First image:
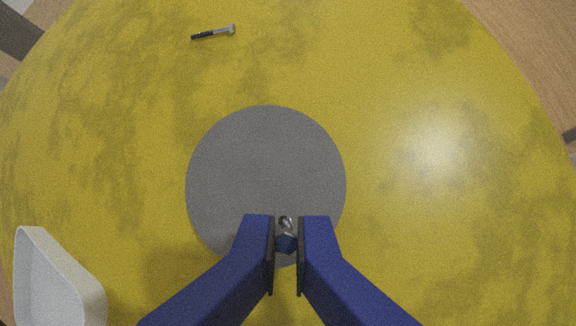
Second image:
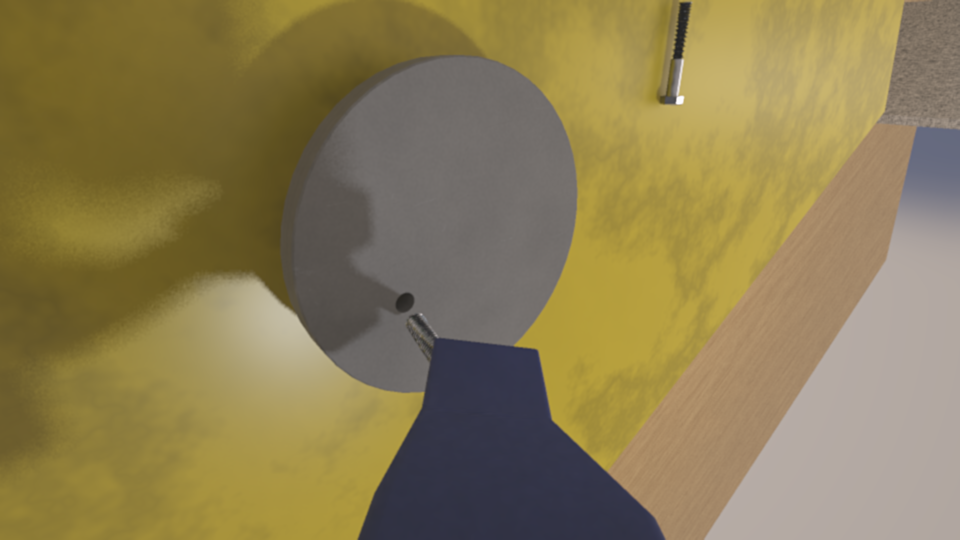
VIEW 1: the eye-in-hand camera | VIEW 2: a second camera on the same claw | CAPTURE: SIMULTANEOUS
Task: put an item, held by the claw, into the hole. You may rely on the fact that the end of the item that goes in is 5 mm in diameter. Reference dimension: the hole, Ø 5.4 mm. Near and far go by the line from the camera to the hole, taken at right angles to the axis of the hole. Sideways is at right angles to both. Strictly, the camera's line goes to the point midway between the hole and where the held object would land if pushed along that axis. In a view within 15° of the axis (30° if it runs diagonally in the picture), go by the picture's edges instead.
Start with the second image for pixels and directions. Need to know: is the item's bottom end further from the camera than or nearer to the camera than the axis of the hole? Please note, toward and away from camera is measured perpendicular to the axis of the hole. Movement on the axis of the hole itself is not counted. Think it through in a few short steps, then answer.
Tip at (414,321), hole at (405,302)
Gap along the axis ≈ 5.0 mm
Pushed straight in, it lands at (404,313)
Its miss has a component of 5.4 px further from the camera
Scale that way ≈ 3.13 px/mm
Offset = 5.4 / 3.13 = 1.7 mm
=> further
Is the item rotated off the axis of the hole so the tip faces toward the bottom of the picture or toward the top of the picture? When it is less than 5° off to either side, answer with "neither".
up
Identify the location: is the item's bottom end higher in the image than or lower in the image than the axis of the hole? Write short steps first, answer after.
Tip at (414,321), hole at (405,302)
Gap along the axis ≈ 5.0 mm
Pushed straight in, it lands at (404,313)
Its miss has a component of 9.0 px toward the bottom of the picture
Scale that way ≈ 4.06 px/mm
Offset = 9.0 / 4.06 = 2.2 mm
=> lower
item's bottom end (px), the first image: (287,222)
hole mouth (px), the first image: (283,220)
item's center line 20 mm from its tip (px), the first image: (286,232)
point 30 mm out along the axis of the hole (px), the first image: (270,223)
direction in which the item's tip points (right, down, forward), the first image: [0.01, 0.02, 1.00]
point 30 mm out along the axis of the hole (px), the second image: (480,356)
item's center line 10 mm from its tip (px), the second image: (430,345)
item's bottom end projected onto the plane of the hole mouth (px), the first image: (288,221)
